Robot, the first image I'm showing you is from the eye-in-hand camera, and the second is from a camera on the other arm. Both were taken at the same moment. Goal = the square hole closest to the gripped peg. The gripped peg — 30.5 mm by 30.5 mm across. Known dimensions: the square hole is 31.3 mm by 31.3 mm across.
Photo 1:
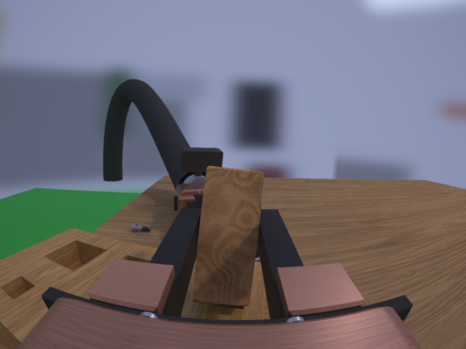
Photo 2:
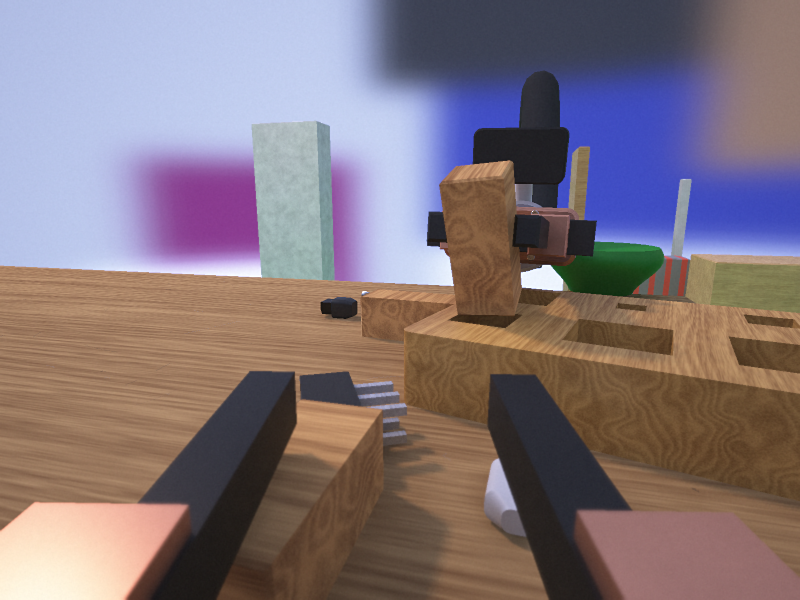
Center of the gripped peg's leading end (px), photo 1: (221, 295)
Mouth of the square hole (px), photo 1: (222, 291)
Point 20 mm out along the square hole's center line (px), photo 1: (223, 265)
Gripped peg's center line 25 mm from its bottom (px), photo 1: (225, 256)
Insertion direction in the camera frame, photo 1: [-0.04, 0.99, 0.13]
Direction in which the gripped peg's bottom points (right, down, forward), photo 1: [-0.11, 0.98, -0.17]
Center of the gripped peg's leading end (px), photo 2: (490, 302)
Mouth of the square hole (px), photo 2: (486, 317)
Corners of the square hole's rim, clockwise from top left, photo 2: (447, 320), (469, 308), (522, 314), (505, 328)
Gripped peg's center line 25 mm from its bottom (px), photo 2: (486, 262)
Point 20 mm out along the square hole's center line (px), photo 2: (487, 280)
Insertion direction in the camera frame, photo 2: [0.00, 0.98, 0.21]
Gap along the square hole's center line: 5.6 mm
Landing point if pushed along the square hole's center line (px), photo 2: (490, 312)
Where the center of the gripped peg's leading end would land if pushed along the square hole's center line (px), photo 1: (221, 302)
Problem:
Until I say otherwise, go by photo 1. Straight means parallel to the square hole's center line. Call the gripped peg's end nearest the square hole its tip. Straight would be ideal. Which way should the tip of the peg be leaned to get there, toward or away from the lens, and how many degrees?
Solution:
Away from the lens, 17°
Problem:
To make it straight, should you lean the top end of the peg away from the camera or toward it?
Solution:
toward
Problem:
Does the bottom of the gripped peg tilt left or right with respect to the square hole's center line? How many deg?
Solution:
Left, 5°
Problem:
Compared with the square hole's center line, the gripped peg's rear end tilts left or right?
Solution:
Right
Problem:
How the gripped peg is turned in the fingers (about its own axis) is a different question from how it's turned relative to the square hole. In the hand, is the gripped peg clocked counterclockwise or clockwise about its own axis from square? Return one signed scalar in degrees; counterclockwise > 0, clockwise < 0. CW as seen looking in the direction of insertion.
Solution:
1
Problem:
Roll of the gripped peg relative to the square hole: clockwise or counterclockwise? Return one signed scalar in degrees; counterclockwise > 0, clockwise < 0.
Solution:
9
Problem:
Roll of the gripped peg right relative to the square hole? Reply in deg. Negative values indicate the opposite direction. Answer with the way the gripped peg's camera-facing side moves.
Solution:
9
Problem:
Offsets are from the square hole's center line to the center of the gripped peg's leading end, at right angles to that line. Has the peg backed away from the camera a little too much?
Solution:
No
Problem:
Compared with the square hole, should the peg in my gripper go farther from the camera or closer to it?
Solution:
It should go farther from the camera.
